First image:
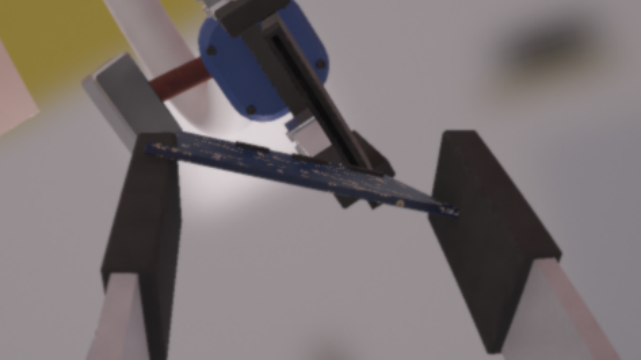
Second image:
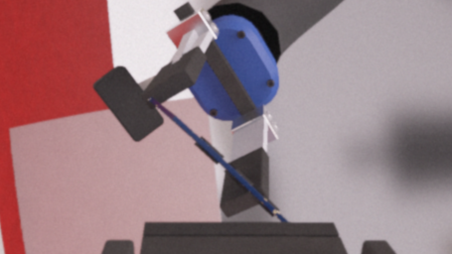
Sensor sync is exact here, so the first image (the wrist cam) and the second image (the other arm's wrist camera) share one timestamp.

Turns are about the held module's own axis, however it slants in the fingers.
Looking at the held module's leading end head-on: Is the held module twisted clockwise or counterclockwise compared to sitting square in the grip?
counterclockwise
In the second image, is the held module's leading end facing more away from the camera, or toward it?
toward
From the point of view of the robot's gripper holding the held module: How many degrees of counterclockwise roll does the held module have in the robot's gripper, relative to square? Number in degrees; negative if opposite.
-13
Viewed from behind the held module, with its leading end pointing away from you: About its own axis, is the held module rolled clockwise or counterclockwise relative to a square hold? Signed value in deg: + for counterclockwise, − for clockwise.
-13
